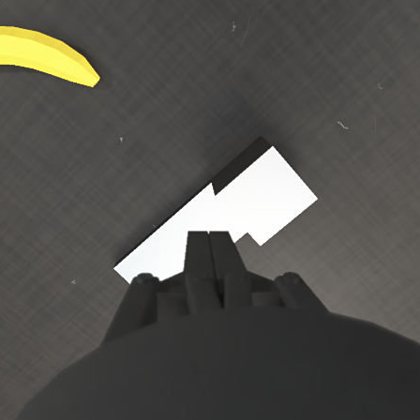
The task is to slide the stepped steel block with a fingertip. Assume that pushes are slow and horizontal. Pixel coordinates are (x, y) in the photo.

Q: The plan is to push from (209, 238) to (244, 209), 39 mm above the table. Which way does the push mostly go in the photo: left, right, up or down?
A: right

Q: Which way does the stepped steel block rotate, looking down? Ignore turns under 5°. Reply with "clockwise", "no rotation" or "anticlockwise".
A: no rotation
